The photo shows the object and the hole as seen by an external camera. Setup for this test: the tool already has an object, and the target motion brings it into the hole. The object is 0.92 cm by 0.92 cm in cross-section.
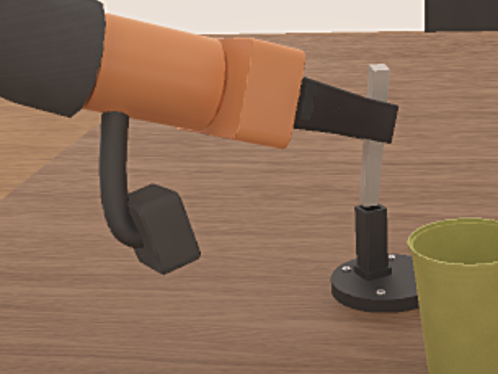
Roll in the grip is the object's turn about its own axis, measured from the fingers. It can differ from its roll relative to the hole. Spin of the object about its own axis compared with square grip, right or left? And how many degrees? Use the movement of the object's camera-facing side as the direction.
Unclear from this view: somewhere between 53.0 deg left and 3.0 deg left. A closer look or another angle would help.

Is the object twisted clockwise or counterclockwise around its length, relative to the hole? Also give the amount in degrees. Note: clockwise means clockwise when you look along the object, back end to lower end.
Hard to tell from this view: probably between 26.0 deg clockwise and 24.0 deg counterclockwise. A closer look or another angle would help.

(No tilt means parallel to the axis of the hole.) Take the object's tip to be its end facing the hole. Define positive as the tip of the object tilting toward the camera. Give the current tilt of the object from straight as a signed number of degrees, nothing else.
-7.9

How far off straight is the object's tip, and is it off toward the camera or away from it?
7.9°, away from the camera

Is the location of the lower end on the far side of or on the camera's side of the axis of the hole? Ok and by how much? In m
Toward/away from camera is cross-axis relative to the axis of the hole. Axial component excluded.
Can't tell exactly from this view: probably between 0.0010 m to the camera's side and 0.0110 m to the far side. A closer look or another angle would help.
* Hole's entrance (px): (370, 207)
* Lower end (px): (368, 202)
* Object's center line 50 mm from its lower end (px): (374, 125)
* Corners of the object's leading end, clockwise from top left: (358, 199), (373, 198), (378, 205), (363, 206)
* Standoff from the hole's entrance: 0.0016 m
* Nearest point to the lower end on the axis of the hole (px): (370, 204)
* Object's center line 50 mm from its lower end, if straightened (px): (365, 121)
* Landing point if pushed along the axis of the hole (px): (368, 205)
